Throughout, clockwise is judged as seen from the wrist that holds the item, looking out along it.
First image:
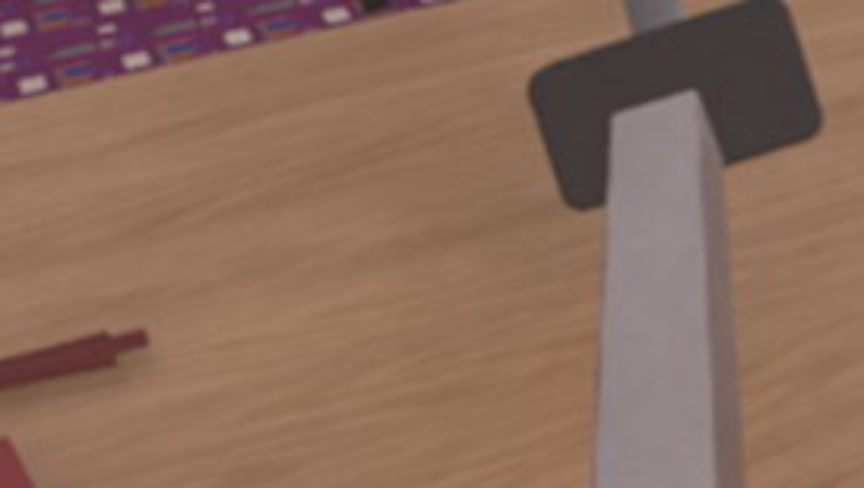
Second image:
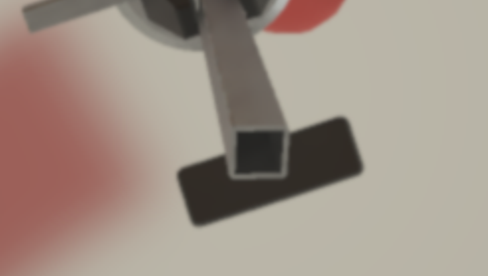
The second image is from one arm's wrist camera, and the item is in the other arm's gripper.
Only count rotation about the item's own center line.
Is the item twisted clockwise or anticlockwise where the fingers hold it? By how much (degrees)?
Anticlockwise, 19°
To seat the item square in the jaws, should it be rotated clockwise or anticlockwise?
Clockwise
